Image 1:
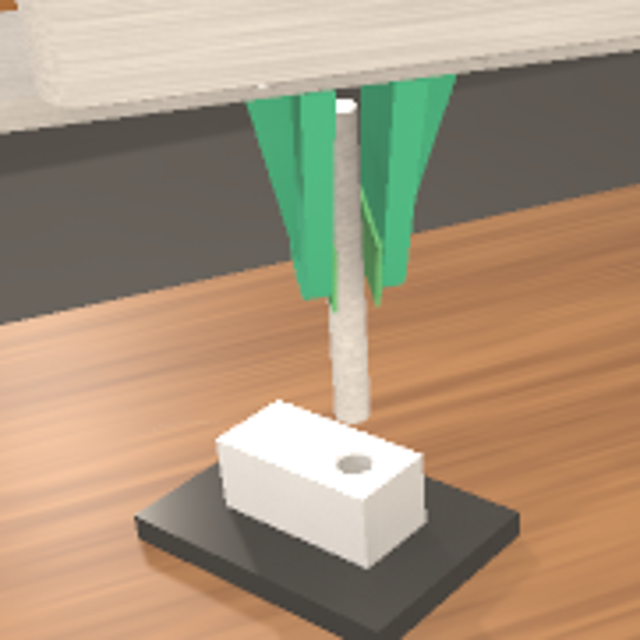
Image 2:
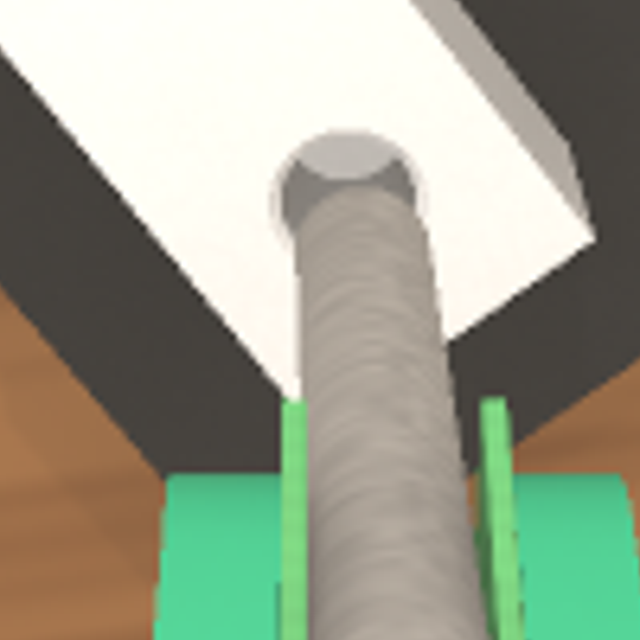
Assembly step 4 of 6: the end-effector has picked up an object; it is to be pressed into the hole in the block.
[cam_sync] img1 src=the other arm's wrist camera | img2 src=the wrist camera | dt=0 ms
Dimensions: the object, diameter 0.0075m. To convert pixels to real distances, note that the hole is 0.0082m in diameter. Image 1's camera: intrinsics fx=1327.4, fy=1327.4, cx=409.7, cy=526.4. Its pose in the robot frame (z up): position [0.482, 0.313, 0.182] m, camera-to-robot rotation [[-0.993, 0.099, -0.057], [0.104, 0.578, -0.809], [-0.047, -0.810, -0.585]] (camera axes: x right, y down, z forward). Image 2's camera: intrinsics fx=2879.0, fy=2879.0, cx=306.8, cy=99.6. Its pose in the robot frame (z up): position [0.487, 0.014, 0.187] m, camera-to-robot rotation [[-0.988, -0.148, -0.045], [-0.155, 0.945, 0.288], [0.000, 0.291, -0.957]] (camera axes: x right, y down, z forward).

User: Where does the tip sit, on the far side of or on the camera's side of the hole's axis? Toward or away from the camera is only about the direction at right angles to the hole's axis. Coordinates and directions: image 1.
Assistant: Far side

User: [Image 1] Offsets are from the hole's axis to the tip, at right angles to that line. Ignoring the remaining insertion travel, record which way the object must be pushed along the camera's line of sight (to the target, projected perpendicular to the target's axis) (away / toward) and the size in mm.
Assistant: Toward, 1.4 mm

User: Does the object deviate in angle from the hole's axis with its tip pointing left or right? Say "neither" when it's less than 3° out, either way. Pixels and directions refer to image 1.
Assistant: neither

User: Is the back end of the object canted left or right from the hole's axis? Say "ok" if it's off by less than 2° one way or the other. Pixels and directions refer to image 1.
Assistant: ok

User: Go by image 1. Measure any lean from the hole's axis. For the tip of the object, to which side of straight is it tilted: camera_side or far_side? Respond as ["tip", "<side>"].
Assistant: ["tip", "far_side"]

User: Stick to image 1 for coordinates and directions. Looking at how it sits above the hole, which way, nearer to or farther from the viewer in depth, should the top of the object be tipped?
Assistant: Away from the viewer
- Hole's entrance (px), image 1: (355, 462)
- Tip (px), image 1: (352, 414)
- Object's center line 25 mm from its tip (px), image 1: (346, 310)
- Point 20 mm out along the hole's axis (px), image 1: (348, 382)
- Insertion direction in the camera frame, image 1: [0.05, 0.81, 0.58]
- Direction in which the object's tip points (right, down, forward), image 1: [0.02, 0.79, 0.62]
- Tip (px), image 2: (362, 250)
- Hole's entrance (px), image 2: (348, 205)
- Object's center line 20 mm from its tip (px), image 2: (376, 406)
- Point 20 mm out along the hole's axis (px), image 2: (353, 329)
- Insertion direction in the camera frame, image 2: [0.00, -0.29, 0.96]
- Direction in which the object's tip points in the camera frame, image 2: [-0.02, -0.33, 0.94]
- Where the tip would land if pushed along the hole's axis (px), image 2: (359, 185)
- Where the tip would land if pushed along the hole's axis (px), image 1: (356, 458)

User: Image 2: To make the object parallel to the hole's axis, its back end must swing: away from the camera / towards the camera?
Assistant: Towards
